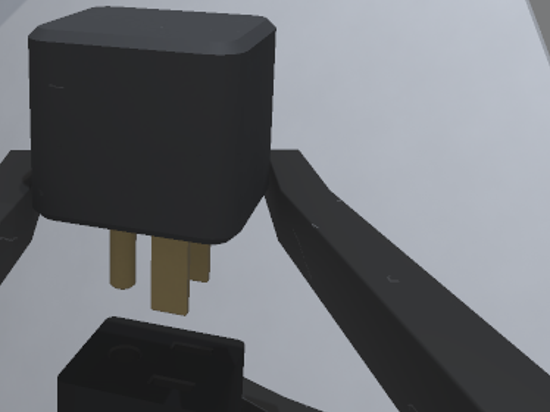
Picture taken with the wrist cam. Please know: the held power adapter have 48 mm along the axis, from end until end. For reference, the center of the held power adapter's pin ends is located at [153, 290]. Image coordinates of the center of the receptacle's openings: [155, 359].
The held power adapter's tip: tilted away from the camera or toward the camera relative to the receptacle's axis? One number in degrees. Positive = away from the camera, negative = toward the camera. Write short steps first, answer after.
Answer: If it were straight, the held power adapter would be seen about 65° from end-on
It's seen about 63° from end-on
Its rear end leans 65 - 63 = 2° toward the camera, so its tip points away from the camera
So: 2

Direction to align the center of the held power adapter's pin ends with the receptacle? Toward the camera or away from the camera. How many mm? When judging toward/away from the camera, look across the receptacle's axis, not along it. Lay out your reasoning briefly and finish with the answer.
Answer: Tip at [153, 290], receptacle at [155, 359]
Gap along the axis ≈ 14.4 mm
Pushed straight in, it lands at [151, 364]
Its miss has a component of 5.2 px toward the camera
Scale that way ≈ 2.88 px/mm
Offset = 5.2 / 2.88 = 1.8 mm
So: Away, 1.8 mm

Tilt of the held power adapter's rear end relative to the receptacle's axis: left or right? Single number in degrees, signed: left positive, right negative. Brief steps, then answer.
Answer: Tip at [153, 290]
30 mm back along its center line: [155, 127]
If it were straight, that would be at [158, 125]
The difference has a component of 2.9 px left
At about 5.91 px/mm, that's 2.9 / 5.91 = 0.5 mm
Its rear end leans asin(0.5 / 30) = 1° that way, so its tip points right
So: 1

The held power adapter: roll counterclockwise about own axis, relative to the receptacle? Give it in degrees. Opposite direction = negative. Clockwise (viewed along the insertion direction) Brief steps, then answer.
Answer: Across its tip, its midline runs from [110, 282] to [198, 298]
Matched to the receptacle, that would run from [110, 282] to [198, 297]
So it's rolled about 1° clockwise
So: -1

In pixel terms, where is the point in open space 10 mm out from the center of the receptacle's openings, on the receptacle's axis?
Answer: [156, 308]

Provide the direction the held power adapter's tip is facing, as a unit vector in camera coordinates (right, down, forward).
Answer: [-0.01, 0.97, 0.24]
